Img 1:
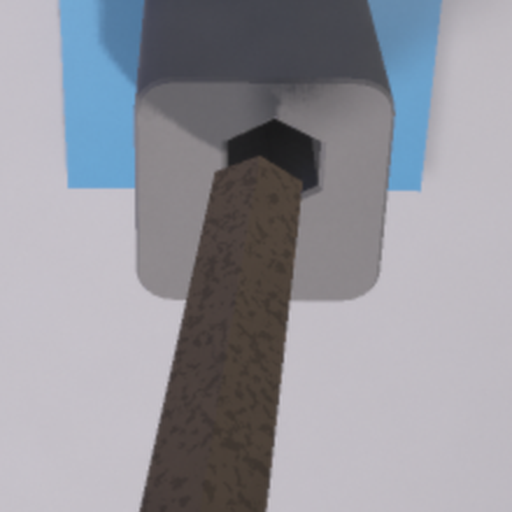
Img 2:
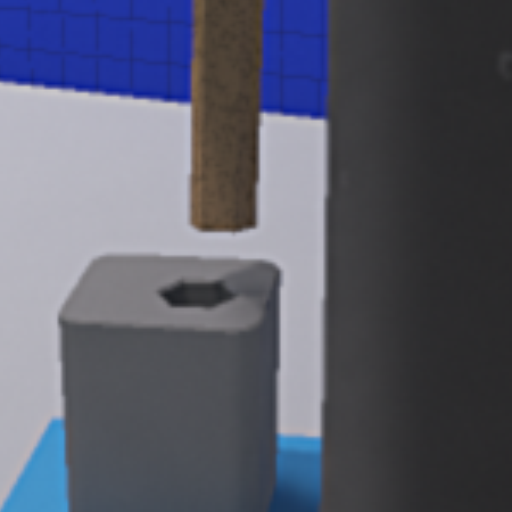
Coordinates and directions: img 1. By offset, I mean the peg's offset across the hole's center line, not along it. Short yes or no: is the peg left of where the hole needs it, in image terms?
Yes
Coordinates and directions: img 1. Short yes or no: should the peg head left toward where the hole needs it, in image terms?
No
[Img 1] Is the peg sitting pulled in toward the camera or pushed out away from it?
Pulled in toward the camera, 4.8 mm.
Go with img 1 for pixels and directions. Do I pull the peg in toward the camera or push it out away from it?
Push it out away from the camera, 4.8 mm.
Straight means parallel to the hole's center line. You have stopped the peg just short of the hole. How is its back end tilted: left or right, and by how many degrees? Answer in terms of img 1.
Left, 8°
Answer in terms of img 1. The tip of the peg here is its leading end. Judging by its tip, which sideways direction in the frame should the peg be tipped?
Left
